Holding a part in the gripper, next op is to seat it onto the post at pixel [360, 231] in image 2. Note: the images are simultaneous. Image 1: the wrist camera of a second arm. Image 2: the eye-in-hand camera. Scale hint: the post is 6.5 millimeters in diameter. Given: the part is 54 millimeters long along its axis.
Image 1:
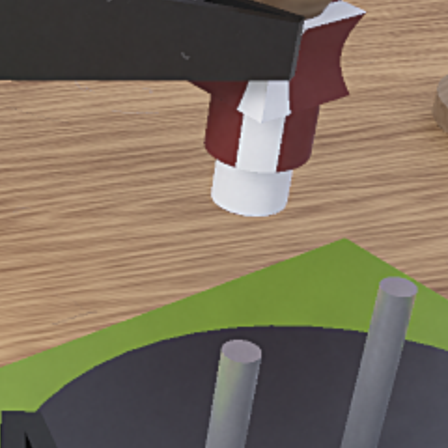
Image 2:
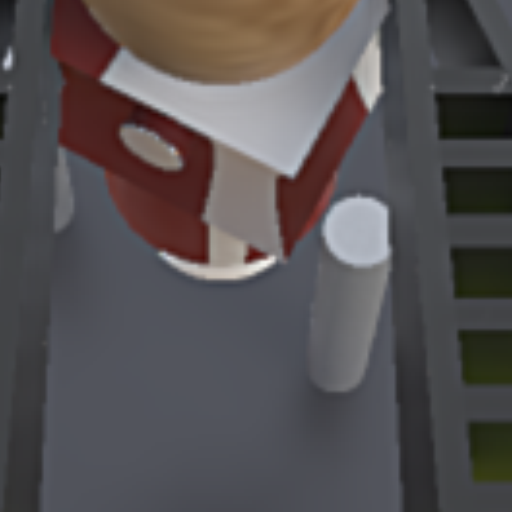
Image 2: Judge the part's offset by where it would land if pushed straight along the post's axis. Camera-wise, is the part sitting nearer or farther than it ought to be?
nearer
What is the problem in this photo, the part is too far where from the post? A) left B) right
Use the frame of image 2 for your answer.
A
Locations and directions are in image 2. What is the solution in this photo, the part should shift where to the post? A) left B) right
B
